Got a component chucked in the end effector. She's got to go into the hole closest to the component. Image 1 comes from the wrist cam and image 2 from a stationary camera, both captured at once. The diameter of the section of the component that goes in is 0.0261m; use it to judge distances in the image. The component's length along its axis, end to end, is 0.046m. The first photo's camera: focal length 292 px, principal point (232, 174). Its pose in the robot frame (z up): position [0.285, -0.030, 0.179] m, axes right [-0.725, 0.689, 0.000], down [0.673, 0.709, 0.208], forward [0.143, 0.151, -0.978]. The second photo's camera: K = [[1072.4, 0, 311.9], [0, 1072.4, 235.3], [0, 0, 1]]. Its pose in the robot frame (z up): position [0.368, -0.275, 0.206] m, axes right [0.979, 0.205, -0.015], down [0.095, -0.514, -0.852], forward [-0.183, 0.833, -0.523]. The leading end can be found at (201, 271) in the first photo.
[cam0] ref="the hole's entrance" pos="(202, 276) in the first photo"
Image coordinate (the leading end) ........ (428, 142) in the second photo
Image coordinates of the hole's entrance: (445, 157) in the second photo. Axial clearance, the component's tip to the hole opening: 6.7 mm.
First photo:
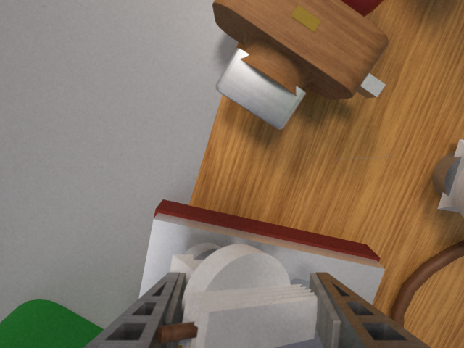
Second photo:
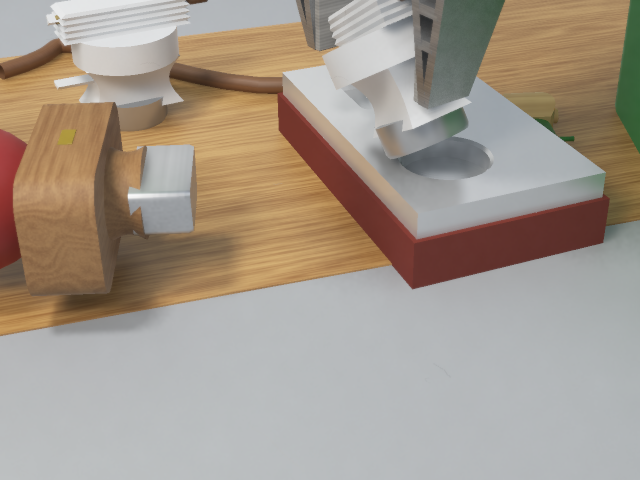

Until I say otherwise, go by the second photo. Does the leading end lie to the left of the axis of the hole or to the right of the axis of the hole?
left

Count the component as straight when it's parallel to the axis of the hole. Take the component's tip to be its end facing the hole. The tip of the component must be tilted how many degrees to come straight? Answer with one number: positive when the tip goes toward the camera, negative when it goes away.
-21°

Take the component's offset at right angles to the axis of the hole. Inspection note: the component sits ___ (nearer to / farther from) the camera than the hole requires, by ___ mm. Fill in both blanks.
Nearer to, 4.3 mm

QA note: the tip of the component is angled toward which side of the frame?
Right

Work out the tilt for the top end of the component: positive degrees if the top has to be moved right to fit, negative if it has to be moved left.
+25°

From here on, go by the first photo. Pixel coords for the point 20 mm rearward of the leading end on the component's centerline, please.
(224, 290)

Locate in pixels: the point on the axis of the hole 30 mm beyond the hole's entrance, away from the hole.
(194, 322)

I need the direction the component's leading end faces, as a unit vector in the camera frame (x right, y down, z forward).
[-0.52, -0.08, 0.85]

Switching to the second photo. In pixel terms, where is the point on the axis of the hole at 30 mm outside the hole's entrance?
(450, 63)

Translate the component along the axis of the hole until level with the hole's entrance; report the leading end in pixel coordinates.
(427, 162)

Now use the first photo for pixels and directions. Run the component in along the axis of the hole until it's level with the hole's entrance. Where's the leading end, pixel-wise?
(202, 263)
